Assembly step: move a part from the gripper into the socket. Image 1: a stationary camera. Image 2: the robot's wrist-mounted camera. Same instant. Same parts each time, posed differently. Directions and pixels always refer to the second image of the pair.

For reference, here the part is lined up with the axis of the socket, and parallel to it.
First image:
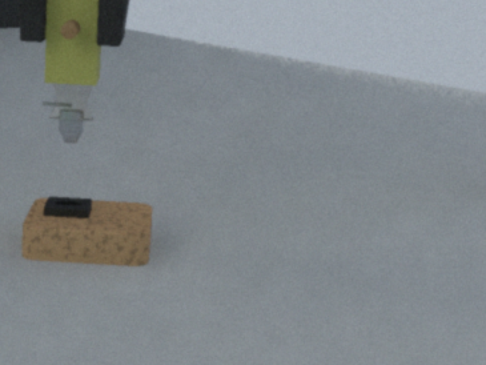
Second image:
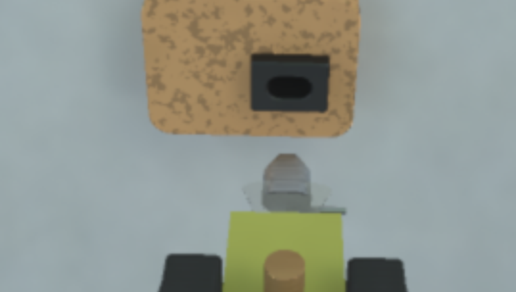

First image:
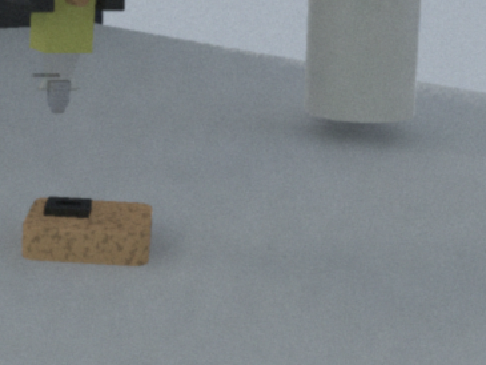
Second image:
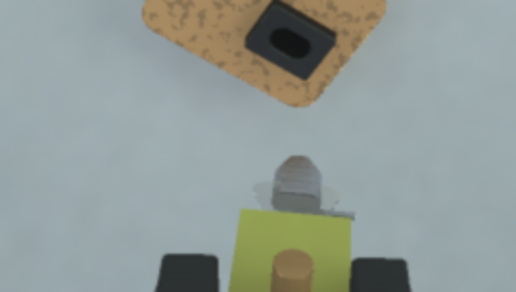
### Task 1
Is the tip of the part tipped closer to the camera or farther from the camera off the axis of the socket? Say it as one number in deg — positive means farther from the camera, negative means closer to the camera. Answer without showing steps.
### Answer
-2

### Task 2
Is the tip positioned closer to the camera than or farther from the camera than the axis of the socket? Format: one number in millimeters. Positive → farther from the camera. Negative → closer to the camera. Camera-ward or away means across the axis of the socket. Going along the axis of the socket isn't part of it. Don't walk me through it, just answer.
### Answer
6

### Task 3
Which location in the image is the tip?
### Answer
(299, 160)

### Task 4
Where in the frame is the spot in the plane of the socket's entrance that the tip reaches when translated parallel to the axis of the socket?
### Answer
(301, 69)

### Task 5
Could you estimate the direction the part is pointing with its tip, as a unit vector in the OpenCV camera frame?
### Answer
[0.04, -0.51, 0.86]

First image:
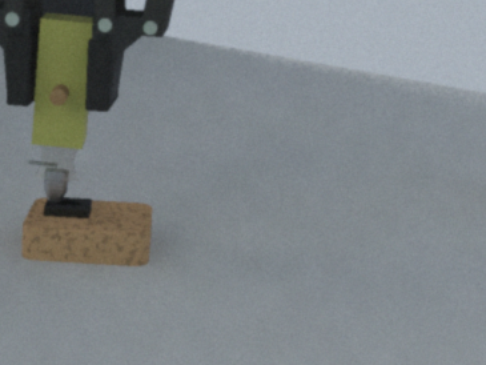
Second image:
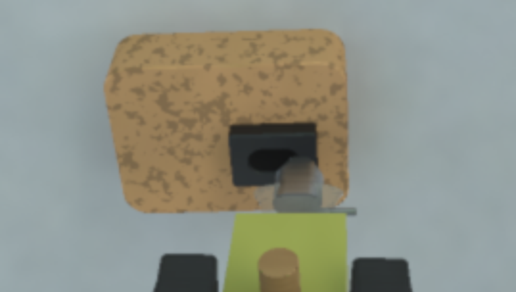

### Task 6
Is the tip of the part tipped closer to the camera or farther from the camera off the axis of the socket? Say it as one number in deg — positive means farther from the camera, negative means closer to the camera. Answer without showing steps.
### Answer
1

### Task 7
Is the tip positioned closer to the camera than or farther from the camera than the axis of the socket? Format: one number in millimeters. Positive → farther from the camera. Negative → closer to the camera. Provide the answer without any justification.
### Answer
0

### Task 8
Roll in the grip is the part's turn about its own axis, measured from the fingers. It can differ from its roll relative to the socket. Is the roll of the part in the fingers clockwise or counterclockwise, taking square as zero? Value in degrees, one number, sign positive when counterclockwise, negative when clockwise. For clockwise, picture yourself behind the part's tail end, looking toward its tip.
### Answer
4

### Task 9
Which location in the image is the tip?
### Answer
(300, 162)

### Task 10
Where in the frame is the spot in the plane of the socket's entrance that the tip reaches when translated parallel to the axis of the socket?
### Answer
(300, 161)

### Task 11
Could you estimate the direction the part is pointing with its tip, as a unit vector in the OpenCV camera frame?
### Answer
[0.04, -0.51, 0.86]

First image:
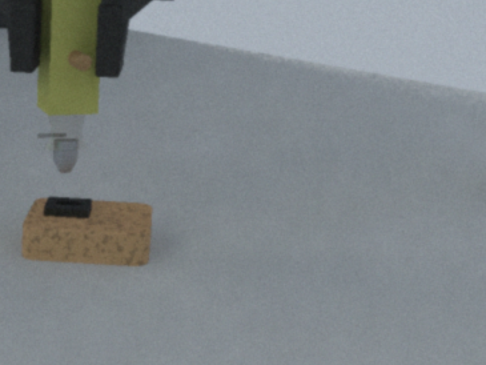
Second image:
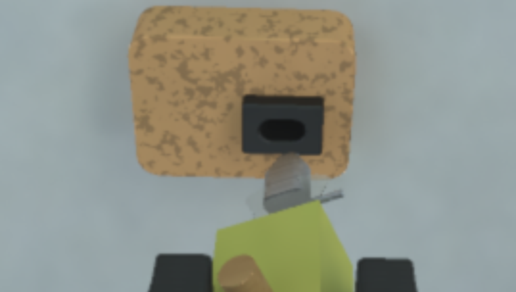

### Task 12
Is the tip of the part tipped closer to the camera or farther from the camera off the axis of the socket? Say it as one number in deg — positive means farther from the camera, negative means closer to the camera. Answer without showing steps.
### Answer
0

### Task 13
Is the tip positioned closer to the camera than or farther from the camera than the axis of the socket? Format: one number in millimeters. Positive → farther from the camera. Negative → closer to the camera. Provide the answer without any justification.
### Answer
-3

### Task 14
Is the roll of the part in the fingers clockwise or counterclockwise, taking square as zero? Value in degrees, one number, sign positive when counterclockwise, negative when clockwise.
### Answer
23

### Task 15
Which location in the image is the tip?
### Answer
(288, 158)

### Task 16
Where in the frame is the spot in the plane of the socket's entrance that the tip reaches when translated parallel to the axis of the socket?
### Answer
(289, 118)

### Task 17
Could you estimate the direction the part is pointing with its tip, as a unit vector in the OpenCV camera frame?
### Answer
[0.00, -0.52, 0.85]

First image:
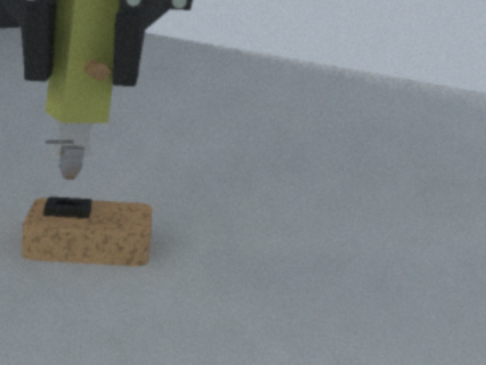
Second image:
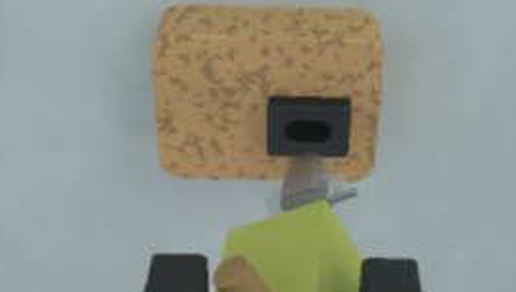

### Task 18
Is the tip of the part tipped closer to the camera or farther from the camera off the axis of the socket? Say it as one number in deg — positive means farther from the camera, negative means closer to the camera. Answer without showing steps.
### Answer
0

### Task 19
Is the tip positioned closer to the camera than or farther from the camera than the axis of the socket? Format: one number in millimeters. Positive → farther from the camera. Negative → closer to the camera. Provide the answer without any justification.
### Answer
-1

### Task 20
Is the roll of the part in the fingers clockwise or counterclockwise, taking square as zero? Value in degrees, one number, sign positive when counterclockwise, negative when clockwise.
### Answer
29

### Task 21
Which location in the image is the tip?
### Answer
(308, 158)

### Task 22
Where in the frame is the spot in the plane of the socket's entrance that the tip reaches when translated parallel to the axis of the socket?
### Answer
(307, 127)

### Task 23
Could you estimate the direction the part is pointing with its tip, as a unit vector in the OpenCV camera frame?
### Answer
[0.07, -0.53, 0.85]
